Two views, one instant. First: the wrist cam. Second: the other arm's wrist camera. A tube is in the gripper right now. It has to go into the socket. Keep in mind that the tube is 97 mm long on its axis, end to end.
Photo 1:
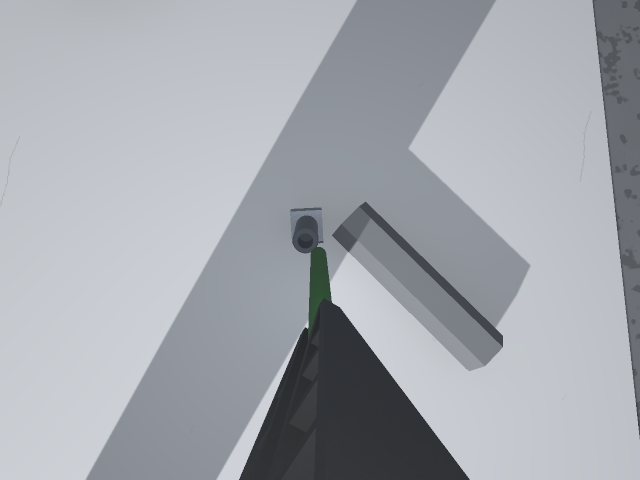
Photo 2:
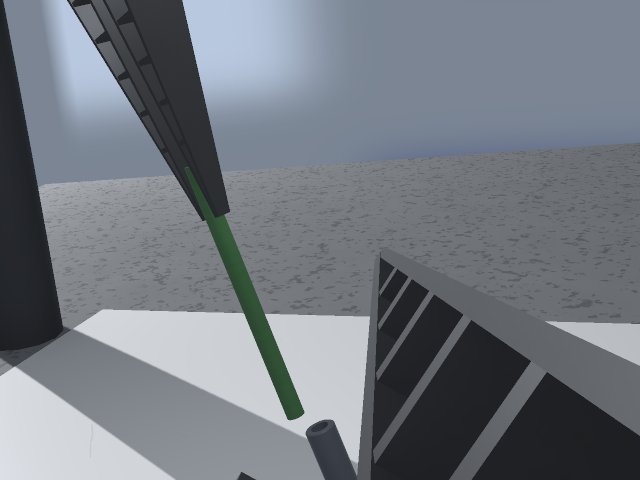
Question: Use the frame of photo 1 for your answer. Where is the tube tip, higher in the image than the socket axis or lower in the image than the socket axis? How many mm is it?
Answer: lower, 4.0 mm

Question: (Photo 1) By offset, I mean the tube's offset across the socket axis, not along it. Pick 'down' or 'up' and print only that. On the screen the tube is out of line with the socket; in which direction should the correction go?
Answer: up

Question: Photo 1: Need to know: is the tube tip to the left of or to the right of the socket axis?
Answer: right

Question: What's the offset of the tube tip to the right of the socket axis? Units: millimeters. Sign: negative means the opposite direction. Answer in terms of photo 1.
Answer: 5.7

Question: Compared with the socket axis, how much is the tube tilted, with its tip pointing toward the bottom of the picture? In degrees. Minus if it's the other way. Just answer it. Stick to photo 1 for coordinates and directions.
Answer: 1

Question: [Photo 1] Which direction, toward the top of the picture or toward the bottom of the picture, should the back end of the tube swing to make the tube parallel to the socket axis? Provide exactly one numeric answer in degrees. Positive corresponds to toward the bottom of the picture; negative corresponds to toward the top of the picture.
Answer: 1
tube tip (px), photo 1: [318, 254]
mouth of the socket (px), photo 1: [305, 241]
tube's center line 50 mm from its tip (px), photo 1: [319, 290]
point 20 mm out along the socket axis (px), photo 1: [304, 251]
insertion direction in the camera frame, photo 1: [-0.01, -0.21, 0.98]
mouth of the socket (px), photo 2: [319, 426]
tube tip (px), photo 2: [295, 415]
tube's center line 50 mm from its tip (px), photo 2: [244, 290]
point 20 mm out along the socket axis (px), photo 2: [299, 378]
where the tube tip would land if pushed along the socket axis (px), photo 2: [305, 436]
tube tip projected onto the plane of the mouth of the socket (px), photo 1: [318, 249]

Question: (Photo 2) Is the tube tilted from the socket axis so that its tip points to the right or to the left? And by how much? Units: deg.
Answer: left, 1°

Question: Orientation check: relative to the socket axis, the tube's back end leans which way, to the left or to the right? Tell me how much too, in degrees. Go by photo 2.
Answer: right, 1°
